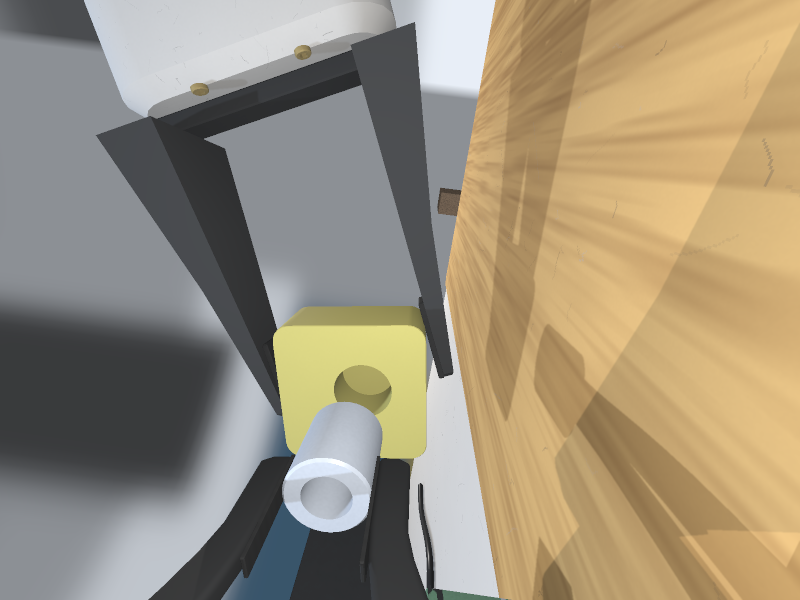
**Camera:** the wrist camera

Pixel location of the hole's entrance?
[362, 391]
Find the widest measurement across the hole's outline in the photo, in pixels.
58 px
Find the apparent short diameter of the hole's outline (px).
51 px
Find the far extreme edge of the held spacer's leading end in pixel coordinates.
[338, 461]
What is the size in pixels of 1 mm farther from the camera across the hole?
2.5
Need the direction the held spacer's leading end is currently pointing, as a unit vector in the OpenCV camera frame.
[0.05, -0.27, 0.96]
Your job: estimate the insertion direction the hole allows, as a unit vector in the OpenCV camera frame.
[0.05, -0.27, 0.96]
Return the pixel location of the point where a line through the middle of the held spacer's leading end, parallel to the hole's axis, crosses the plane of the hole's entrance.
[362, 383]
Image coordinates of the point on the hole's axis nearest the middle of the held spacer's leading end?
[347, 443]
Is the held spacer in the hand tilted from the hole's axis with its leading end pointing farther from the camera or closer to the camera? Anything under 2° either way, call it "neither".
neither
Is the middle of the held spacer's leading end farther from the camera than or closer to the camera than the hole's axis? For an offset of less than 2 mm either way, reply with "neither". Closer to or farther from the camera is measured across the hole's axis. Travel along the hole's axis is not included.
closer
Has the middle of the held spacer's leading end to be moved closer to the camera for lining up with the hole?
no
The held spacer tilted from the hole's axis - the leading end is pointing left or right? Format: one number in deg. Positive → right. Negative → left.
0.0
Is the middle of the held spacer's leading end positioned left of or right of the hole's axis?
left
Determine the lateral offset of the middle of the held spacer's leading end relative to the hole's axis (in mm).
3.0 mm
